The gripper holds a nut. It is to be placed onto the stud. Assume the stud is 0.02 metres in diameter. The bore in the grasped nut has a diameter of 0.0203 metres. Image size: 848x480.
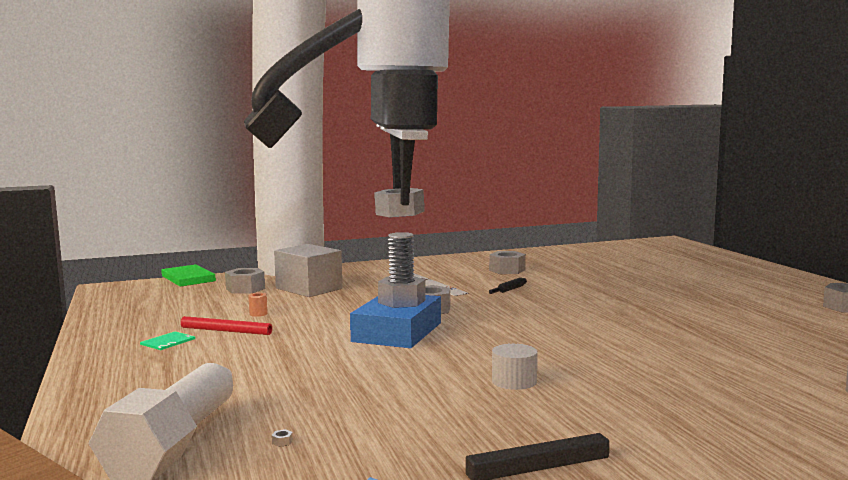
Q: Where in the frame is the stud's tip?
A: (400, 234)

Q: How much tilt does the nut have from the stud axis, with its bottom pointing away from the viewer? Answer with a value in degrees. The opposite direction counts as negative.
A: 0

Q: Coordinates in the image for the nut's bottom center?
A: (400, 213)

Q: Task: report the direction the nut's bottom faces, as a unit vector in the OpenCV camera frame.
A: [0.06, 0.98, 0.19]

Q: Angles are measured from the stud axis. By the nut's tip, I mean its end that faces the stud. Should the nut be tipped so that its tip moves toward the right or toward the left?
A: Its tip should move toward the left.

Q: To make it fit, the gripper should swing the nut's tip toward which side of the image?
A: Left

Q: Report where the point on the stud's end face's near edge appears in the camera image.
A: (400, 236)

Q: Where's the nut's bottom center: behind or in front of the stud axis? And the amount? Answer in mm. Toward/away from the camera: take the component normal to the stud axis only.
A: Hard to tell from this view: somewhere between 6 mm in front and 12 mm behind. I'd look again from closer, or from another side.

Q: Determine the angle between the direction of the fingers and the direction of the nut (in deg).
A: 4 degrees

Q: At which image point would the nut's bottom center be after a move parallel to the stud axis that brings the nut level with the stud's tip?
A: (400, 234)

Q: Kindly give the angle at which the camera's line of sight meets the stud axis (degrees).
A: 80 degrees

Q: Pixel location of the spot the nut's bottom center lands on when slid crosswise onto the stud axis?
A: (400, 213)

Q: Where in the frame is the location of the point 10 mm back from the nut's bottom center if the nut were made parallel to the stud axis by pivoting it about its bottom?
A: (400, 200)
